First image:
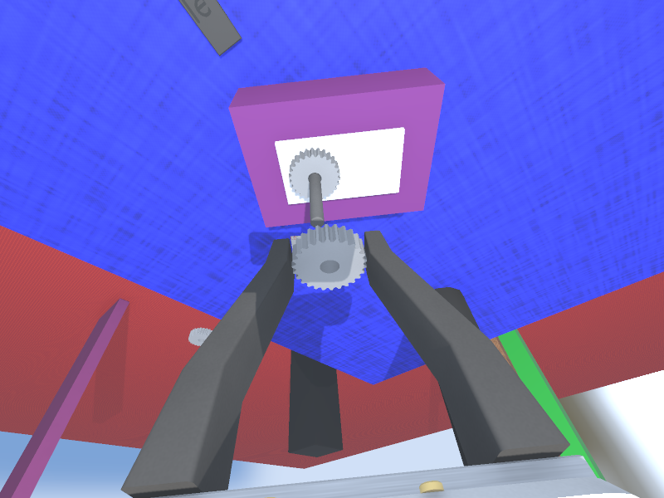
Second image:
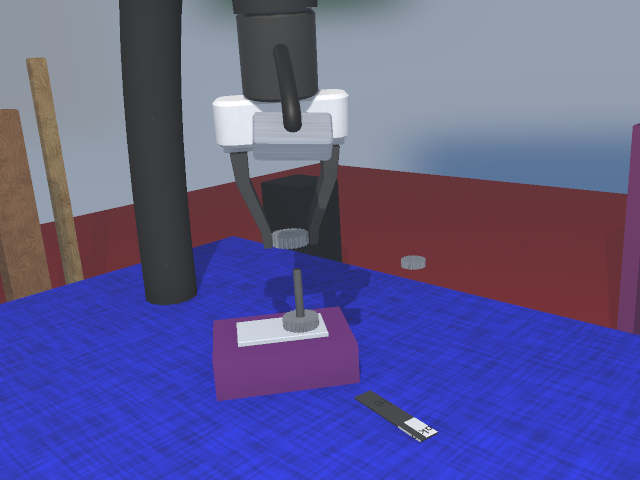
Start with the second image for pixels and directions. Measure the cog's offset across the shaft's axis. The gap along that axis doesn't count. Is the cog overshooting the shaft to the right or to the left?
left

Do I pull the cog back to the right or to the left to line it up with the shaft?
right

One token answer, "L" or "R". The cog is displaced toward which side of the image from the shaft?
L

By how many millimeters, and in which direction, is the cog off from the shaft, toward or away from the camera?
4.0 mm toward the camera
